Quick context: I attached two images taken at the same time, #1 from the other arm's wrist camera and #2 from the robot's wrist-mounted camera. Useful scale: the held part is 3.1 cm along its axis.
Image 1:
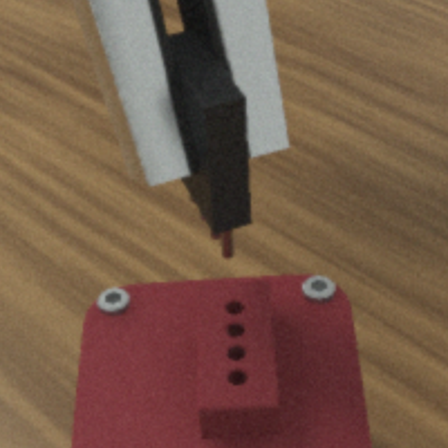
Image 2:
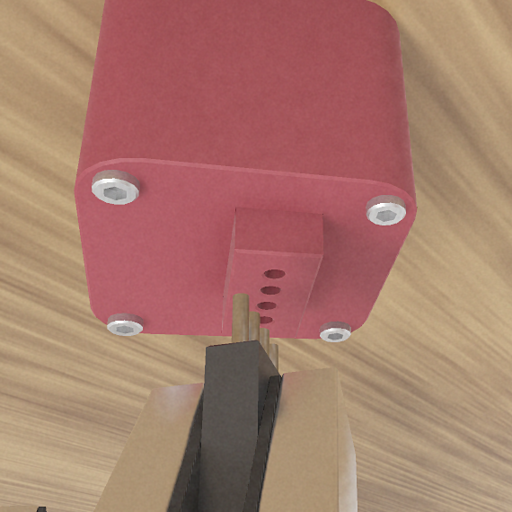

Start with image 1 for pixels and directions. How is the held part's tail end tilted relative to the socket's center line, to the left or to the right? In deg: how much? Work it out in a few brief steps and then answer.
Tip at (211, 226)
30 mm back along its center line: (198, 69)
If it were straight, that would be at (197, 69)
The difference has a component of 1.0 px to the right
At about 7.03 px/mm, that's 1.0 / 7.03 = 0.1 mm
Its tail end leans asin(0.1 / 30) = 0° that way
Final answer: 0 degrees
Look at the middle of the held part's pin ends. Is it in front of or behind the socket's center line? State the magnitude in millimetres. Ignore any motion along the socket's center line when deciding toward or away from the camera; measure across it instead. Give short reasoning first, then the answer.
Image 1: tip at (211, 226), socket at (236, 340)
Image 2: tip at (257, 323), socket at (268, 299)
Let g be the gap along the axis, d the offset away from image 1's camera, and s the offset to the right in image 1
s ≈ -2.4 mm
In image 1 it looks 19.0 mm out along the axis: 0.67 g + 0.74 d + 0.01 s = 19.0
In image 2 it looks 3.1 mm out along the axis: 0.88 g - 0.47 d + 0.03 s = 3.1
Solving: g = 11.7 mm, d = 15.1 mm
Final answer: Behind, 15.1 mm
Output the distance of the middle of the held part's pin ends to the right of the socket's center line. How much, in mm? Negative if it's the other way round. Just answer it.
-2.4
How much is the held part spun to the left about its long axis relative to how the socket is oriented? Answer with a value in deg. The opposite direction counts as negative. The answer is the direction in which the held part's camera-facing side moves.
-20
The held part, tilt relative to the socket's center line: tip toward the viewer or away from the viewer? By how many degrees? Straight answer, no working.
0 degrees
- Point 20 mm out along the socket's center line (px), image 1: (229, 248)
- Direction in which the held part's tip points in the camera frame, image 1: [0.01, 0.61, 0.80]
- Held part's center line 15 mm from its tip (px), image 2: (255, 434)
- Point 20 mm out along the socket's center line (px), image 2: (267, 424)
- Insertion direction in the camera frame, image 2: [-0.11, -0.86, 0.50]
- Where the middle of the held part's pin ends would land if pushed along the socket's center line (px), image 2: (258, 247)
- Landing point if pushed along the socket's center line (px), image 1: (215, 276)
